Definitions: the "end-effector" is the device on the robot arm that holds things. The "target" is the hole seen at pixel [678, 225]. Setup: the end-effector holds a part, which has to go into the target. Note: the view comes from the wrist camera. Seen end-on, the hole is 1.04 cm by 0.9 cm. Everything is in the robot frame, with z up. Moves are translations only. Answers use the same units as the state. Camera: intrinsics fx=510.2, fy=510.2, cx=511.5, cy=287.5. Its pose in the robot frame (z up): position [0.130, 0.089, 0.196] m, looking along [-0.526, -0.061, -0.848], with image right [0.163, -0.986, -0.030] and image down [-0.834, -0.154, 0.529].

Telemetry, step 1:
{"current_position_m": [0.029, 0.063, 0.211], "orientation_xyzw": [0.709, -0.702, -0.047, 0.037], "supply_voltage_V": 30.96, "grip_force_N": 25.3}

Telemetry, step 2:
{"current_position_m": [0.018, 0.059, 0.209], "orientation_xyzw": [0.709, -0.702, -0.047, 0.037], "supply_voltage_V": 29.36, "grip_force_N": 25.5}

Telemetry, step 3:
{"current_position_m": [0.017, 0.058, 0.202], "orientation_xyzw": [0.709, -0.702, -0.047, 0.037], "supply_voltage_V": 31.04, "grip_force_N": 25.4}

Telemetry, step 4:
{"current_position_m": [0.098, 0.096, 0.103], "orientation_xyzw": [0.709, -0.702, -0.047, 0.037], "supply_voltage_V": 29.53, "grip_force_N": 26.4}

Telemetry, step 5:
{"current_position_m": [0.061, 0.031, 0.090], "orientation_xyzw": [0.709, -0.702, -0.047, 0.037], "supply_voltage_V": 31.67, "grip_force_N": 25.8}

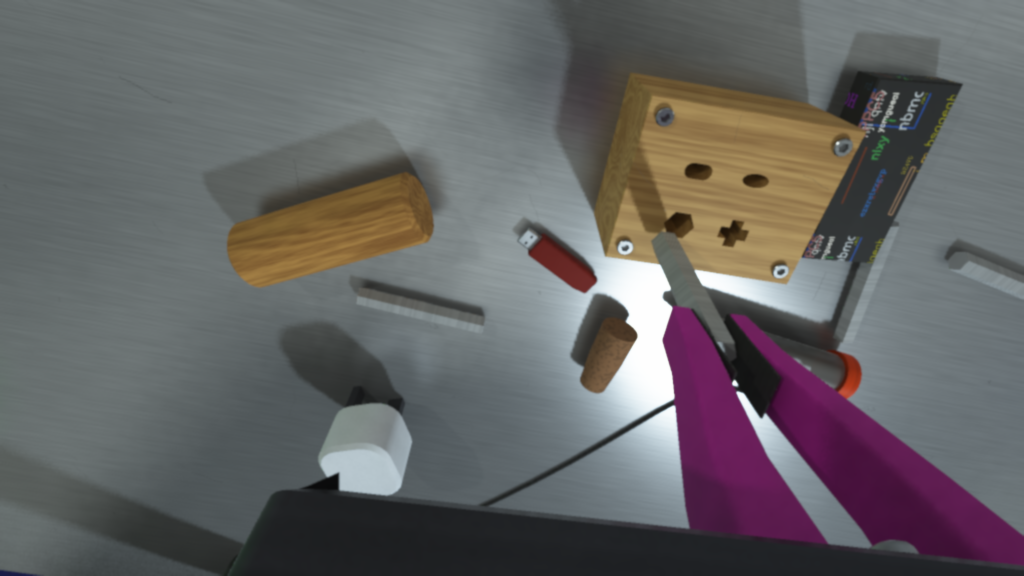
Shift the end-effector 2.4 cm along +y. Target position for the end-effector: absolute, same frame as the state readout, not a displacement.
[0.061, 0.055, 0.090]
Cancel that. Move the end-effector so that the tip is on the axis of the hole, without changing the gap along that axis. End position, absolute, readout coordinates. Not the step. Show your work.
Now at [0.061, 0.031, 0.090]
Move by [0.005, -0.005, 0.000]
x: 0.061 + 0.005 = 0.066
y: 0.031 - 0.005 = 0.026
z: 0.090 + 0.000 = 0.090
=> [0.066, 0.026, 0.090]
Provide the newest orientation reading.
[0.709, -0.702, -0.047, 0.037]
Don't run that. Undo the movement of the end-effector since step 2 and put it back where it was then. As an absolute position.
[0.018, 0.059, 0.209]
